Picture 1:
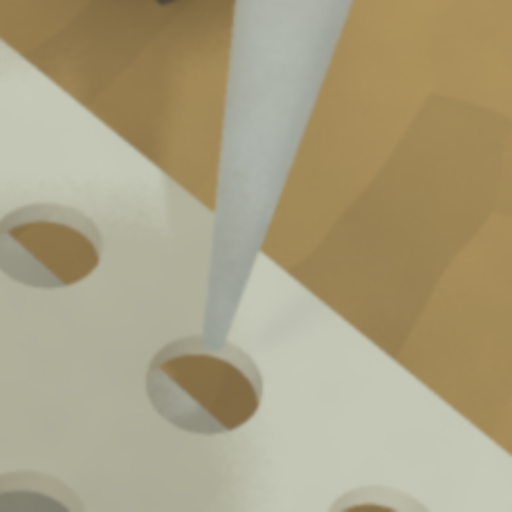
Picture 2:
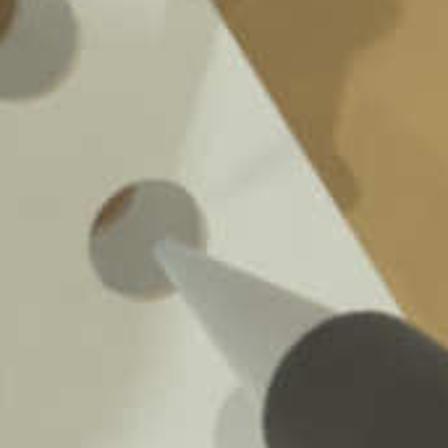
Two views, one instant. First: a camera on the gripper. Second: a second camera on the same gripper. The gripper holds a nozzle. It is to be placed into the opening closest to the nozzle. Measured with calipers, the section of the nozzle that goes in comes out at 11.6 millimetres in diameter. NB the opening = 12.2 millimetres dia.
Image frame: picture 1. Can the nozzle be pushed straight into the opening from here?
Yes. It's lined up and straight, so guide it straight in.
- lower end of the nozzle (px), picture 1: [213, 341]
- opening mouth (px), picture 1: [204, 383]
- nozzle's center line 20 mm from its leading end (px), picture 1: [246, 197]
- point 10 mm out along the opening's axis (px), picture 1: [220, 315]
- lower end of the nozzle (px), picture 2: [165, 250]
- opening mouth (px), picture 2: [149, 240]
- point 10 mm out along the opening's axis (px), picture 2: [177, 263]
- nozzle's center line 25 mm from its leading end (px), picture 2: [243, 314]
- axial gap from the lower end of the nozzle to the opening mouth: 5.8 mm
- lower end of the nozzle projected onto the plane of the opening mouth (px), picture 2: [149, 237]
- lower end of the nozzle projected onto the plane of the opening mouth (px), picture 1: [204, 381]
